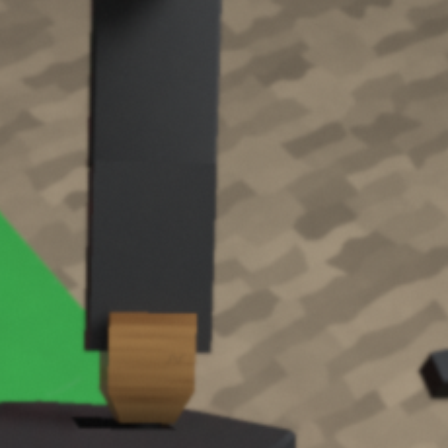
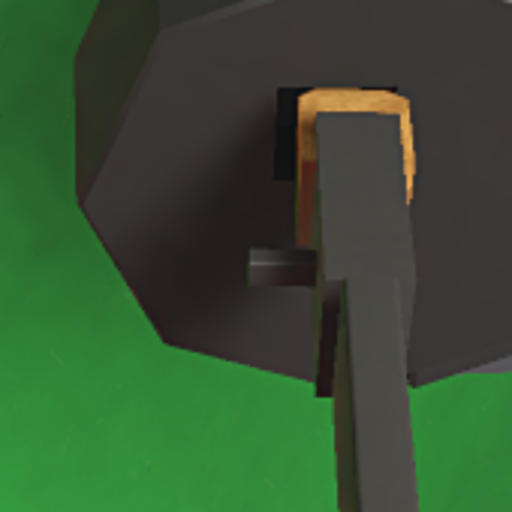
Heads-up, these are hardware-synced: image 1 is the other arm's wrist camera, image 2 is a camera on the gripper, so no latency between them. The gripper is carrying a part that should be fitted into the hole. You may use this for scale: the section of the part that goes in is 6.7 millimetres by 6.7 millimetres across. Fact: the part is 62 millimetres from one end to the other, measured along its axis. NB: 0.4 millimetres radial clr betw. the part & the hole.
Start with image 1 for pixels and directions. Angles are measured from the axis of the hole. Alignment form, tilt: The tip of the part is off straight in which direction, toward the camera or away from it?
The tip is off straight by 3° toward the camera.

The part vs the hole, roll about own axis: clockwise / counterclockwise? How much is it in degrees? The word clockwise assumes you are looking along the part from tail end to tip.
0°

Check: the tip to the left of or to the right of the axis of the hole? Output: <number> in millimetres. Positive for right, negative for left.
1.8

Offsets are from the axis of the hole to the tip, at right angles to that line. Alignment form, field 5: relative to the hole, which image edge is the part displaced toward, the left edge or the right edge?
Right edge

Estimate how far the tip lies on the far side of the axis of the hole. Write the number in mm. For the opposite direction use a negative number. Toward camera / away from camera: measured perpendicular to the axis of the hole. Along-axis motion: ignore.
-0.5

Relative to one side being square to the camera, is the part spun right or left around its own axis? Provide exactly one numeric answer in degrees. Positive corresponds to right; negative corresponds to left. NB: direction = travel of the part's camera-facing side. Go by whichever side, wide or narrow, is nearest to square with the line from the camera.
8
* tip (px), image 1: (144, 421)
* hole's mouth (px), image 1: (121, 423)
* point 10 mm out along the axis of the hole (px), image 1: (125, 298)
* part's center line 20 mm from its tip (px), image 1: (151, 167)
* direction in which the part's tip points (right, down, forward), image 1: [-0.02, 1.00, 0.08]
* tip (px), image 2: (348, 115)
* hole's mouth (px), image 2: (333, 134)
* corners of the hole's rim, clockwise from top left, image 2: (277, 88), (397, 86), (387, 178), (273, 180)
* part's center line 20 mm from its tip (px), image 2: (364, 340)
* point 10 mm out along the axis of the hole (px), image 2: (350, 239)
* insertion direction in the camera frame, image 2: [-0.10, -0.76, 0.65]
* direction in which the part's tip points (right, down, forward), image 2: [-0.04, -0.76, 0.65]
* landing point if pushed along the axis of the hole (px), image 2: (347, 113)
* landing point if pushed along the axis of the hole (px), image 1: (144, 424)

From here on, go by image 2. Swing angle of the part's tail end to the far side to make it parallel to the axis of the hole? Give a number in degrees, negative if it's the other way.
1

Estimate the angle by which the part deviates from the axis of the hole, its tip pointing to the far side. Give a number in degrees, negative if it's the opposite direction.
1
